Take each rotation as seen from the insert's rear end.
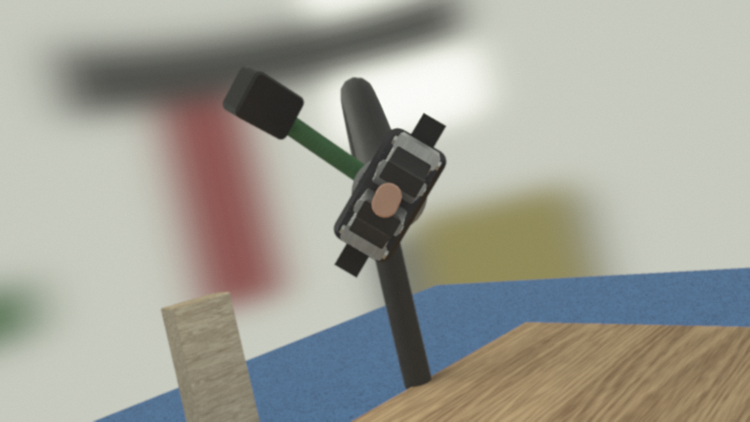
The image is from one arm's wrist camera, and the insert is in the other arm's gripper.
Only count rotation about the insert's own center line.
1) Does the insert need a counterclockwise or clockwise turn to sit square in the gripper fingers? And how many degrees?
counterclockwise, 7 degrees
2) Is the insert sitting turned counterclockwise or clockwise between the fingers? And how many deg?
clockwise, 7 degrees
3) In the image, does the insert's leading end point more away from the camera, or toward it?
toward
